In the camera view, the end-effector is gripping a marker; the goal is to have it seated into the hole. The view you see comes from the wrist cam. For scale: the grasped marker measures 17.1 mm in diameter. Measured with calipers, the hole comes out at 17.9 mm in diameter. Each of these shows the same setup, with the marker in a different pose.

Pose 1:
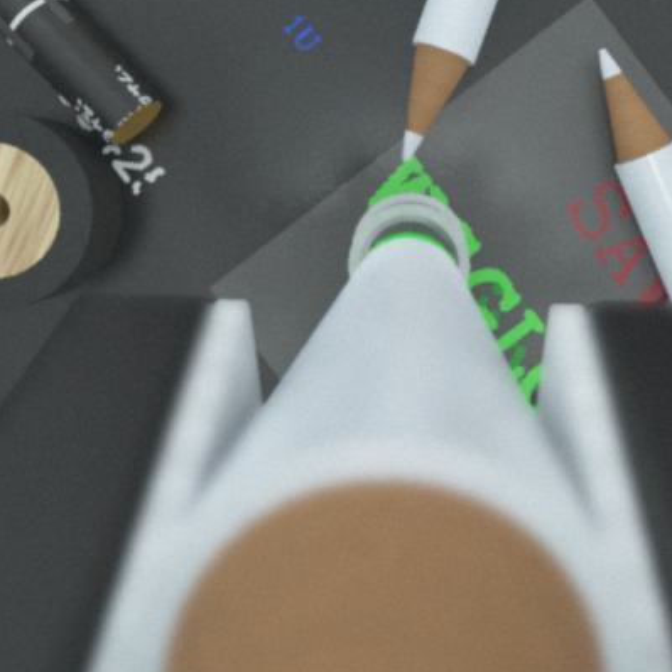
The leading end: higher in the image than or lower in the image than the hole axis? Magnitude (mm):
0.4 mm lower
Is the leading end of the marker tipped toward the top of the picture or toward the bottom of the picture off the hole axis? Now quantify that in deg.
0°
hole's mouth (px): (409, 264)

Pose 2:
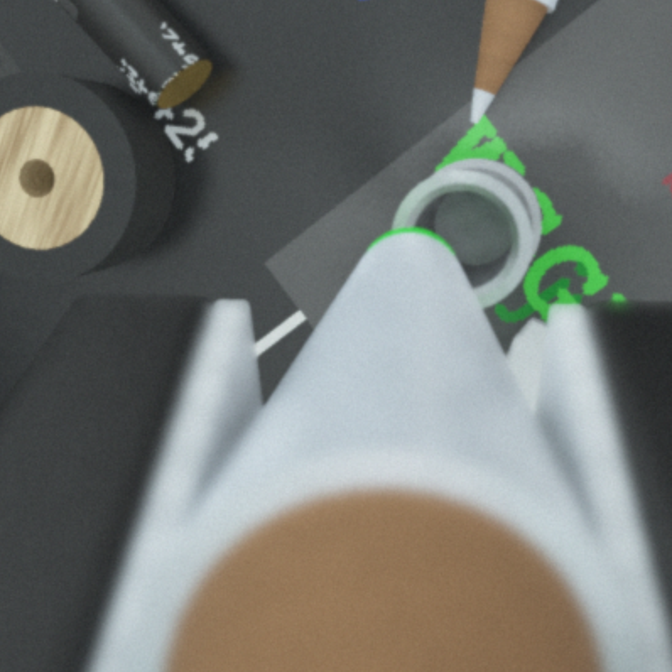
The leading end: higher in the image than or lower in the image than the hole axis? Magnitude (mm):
5.7 mm lower
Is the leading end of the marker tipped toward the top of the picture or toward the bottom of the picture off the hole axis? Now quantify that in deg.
1° down
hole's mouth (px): (461, 241)

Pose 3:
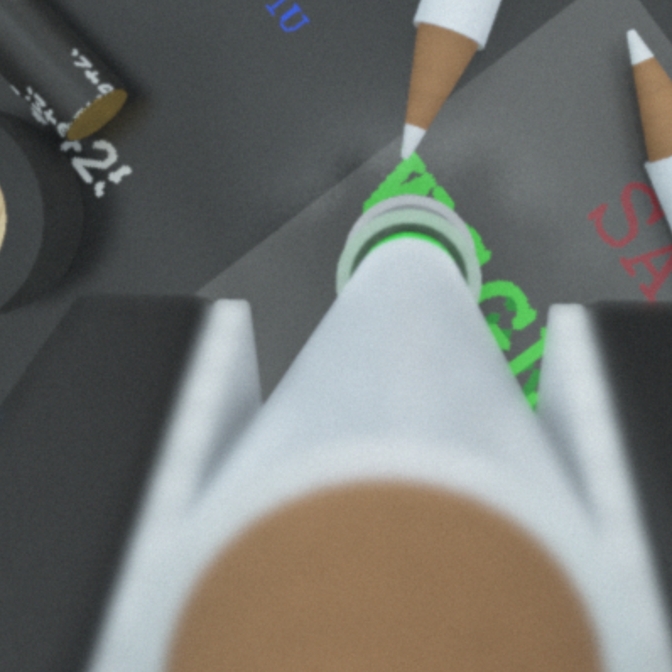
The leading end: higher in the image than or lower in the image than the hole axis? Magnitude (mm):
0.0 mm
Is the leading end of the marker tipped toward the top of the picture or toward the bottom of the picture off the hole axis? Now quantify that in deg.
0°
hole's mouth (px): (408, 281)

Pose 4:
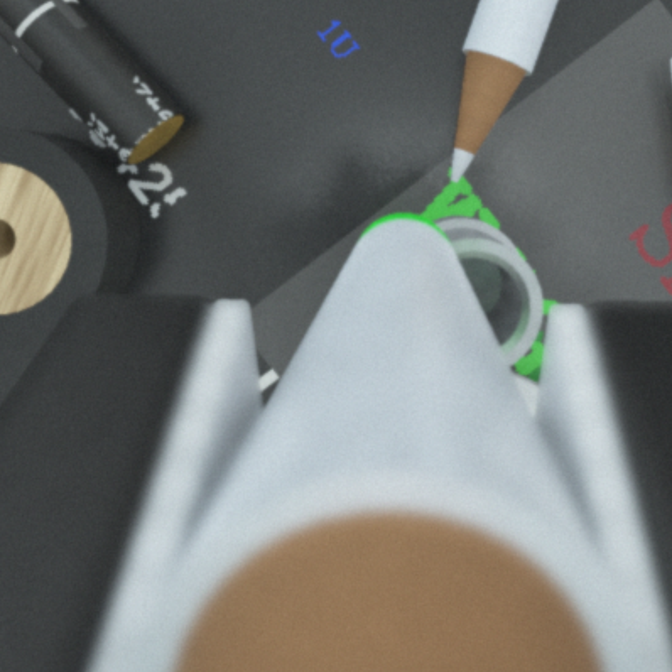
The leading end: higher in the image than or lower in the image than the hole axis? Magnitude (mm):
8.8 mm higher
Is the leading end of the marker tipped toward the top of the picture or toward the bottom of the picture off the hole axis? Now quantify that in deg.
2° up
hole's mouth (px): (473, 307)

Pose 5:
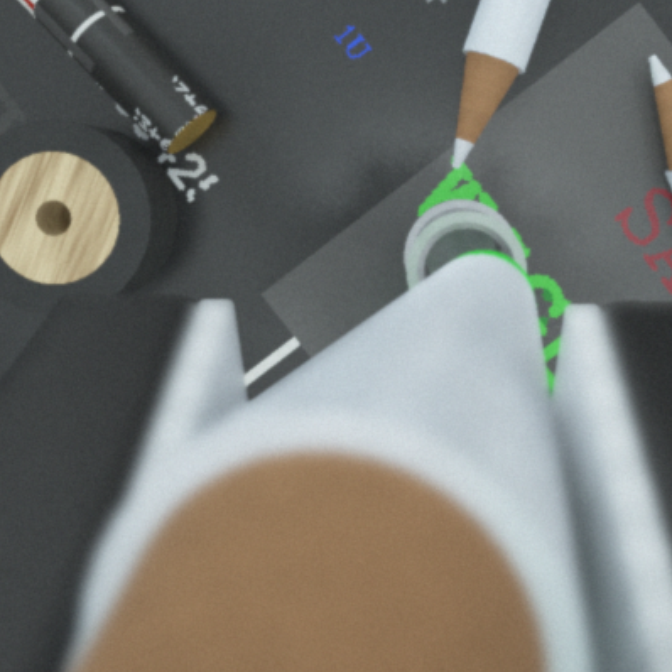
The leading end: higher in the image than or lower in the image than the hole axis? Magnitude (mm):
1.9 mm lower
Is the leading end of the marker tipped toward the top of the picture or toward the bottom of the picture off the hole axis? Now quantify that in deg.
2° down
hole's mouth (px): (466, 271)

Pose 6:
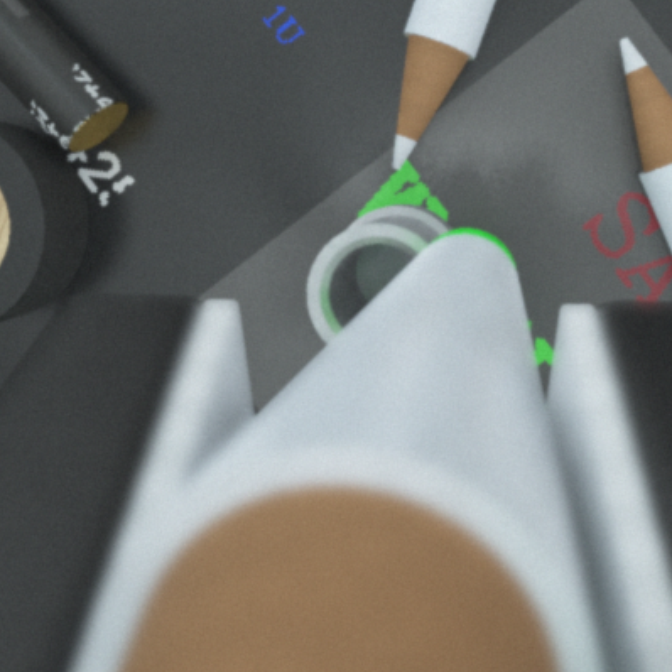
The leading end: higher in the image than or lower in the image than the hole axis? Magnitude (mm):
3.2 mm higher
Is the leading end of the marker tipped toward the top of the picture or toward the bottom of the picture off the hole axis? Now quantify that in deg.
0°
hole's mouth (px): (377, 295)

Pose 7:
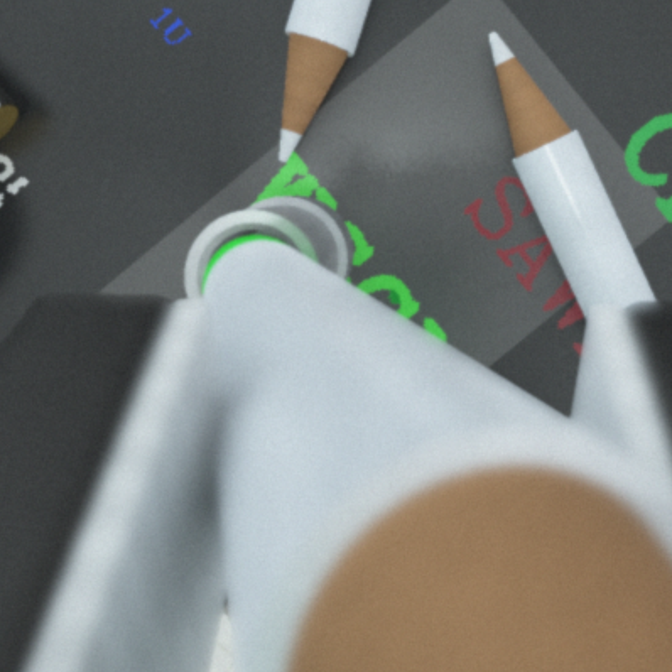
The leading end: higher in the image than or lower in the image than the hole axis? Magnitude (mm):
0.2 mm higher
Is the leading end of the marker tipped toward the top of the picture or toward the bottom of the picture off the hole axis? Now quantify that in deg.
0°
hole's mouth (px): (252, 277)
